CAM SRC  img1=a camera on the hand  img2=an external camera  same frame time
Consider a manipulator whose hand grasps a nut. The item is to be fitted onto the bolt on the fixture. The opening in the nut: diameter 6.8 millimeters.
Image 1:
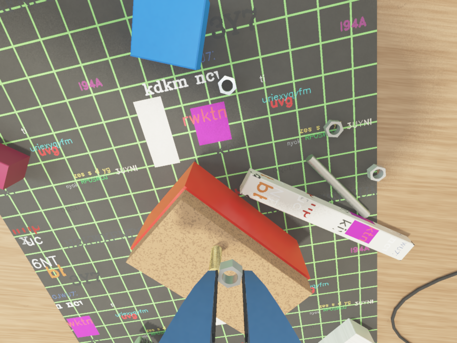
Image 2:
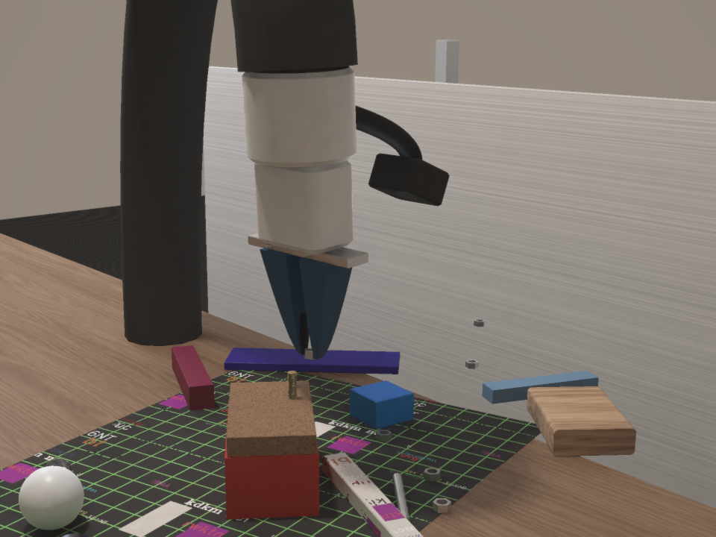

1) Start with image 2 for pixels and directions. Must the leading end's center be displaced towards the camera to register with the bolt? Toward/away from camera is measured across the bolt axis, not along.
yes

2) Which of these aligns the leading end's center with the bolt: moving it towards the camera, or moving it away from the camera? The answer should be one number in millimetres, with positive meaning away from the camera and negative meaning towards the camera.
-2

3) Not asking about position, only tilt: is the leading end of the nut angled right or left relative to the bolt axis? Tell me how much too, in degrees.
left, 3°
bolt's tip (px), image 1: [214, 273]
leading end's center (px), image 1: [230, 269]
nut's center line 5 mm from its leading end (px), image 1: [229, 277]
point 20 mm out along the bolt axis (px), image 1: [211, 308]
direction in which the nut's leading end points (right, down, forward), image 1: [0.02, -0.31, 0.95]
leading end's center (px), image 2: [312, 357]
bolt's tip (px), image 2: [292, 372]
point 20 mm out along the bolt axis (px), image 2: [291, 341]
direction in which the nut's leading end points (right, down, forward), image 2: [-0.05, 0.98, 0.17]
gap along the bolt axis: 9 mm
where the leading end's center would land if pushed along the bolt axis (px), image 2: [312, 371]
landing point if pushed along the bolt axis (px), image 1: [230, 255]

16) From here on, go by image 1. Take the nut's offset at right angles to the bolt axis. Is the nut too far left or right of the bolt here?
right

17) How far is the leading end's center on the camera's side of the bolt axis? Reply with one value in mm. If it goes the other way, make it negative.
+11

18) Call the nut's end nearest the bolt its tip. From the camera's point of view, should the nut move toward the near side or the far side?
Toward the far side.
